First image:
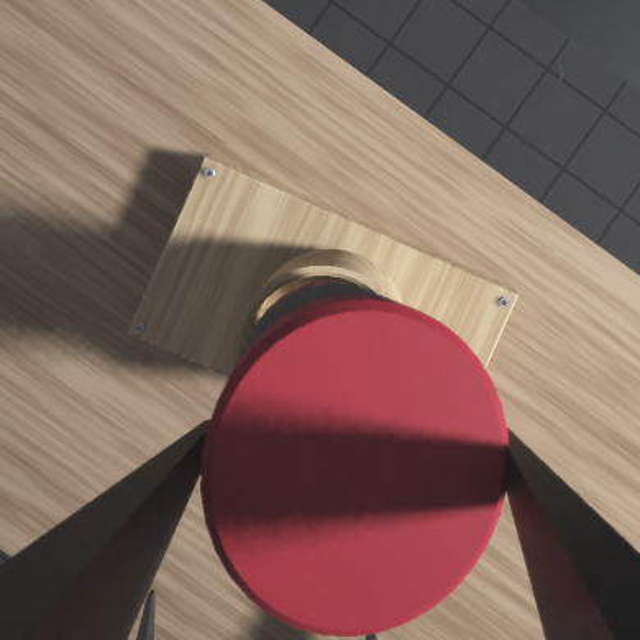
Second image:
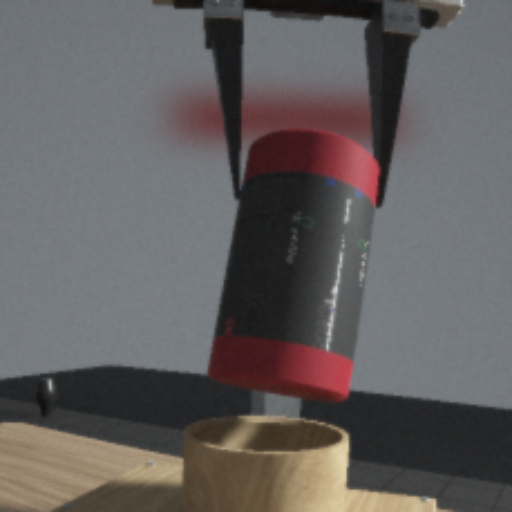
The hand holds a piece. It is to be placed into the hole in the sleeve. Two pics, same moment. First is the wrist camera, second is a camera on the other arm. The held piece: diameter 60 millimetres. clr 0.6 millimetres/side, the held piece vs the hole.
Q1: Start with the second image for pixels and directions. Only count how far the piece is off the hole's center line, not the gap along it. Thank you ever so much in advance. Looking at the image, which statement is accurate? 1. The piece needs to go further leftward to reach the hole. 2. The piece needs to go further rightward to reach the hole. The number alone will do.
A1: 1
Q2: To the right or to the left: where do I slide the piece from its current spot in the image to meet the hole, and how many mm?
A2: To the left, 3.7 mm
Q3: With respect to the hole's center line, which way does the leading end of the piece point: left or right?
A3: left
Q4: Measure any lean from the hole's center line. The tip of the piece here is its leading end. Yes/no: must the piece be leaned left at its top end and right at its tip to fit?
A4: yes
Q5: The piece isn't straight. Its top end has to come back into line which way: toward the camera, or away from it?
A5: toward
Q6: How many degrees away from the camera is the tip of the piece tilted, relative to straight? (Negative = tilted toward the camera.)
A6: -13°
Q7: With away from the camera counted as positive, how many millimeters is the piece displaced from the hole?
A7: 2.8 mm
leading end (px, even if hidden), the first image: (326, 364)
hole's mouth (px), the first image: (321, 353)
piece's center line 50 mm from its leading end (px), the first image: (338, 395)
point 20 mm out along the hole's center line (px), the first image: (315, 373)
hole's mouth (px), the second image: (266, 432)
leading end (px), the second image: (276, 389)
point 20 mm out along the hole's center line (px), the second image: (267, 385)
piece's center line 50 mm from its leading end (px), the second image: (295, 276)
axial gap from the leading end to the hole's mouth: 1.78 cm
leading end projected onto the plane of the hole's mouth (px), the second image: (274, 431)
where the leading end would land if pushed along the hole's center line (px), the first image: (331, 347)
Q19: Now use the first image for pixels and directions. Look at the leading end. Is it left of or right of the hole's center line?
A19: right
